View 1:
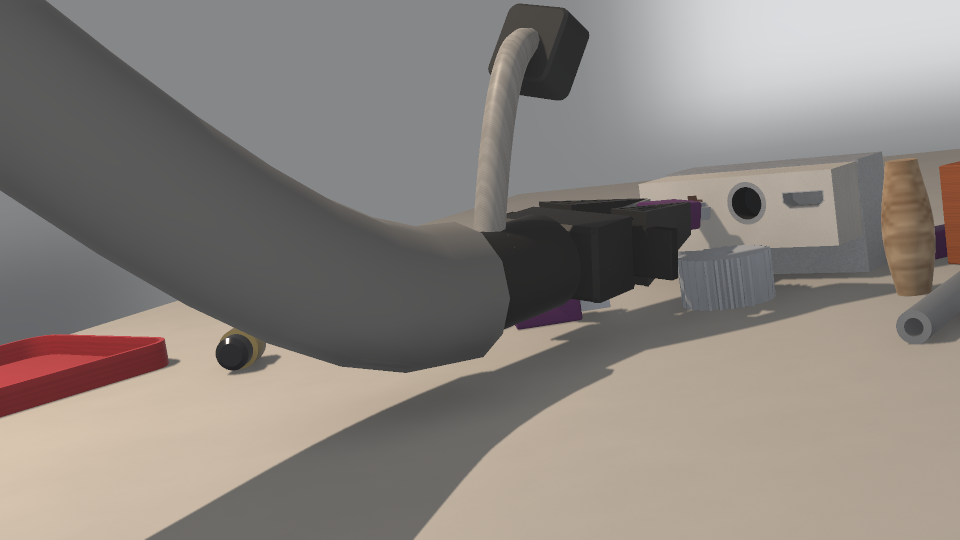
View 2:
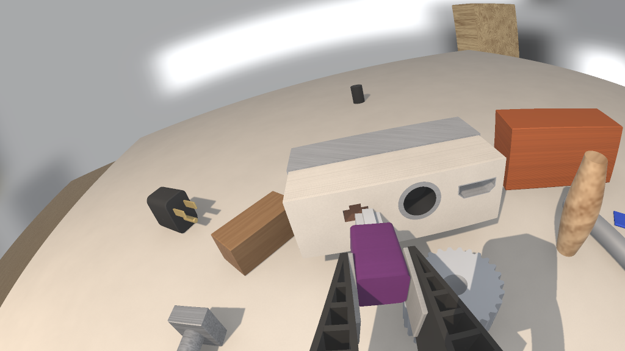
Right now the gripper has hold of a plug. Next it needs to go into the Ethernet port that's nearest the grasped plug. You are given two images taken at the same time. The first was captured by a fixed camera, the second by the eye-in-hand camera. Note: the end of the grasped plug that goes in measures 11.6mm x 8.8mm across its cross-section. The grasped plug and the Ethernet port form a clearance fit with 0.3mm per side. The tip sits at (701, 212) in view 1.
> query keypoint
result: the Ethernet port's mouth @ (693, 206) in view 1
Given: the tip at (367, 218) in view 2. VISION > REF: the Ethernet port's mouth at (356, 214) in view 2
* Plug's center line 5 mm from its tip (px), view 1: (696, 212)
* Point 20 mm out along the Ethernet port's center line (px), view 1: (673, 212)
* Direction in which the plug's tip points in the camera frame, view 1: [0.65, -0.09, 0.76]
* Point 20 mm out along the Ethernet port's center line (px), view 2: (361, 243)
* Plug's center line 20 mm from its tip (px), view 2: (372, 243)
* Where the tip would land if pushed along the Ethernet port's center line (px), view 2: (366, 217)
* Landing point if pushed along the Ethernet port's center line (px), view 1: (701, 212)

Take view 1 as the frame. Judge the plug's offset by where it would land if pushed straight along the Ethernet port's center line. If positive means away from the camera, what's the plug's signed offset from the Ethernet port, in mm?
-4 mm

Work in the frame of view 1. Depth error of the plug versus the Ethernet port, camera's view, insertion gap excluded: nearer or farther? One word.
nearer

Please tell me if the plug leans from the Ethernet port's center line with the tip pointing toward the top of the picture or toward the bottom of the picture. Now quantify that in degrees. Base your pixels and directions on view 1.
5.9 degrees down

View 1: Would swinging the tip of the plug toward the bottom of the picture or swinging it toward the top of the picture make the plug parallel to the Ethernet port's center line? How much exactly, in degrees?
5.9 degrees up

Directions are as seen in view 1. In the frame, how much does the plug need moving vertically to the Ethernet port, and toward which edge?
4 mm, toward the top edge

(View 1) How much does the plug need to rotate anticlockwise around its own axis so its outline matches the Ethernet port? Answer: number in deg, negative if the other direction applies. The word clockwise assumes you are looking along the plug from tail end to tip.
7.7

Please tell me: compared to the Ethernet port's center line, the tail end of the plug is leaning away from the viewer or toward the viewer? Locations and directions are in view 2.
Toward
